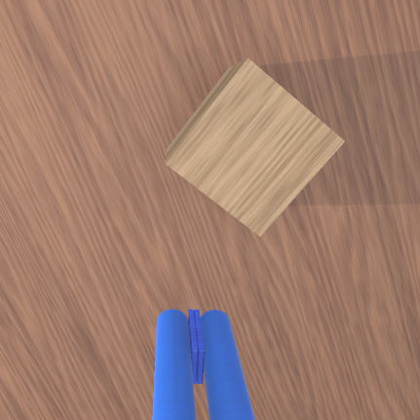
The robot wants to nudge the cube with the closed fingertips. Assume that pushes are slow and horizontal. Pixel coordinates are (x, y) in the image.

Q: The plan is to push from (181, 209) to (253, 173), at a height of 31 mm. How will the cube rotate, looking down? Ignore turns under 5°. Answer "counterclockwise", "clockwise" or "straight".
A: counterclockwise
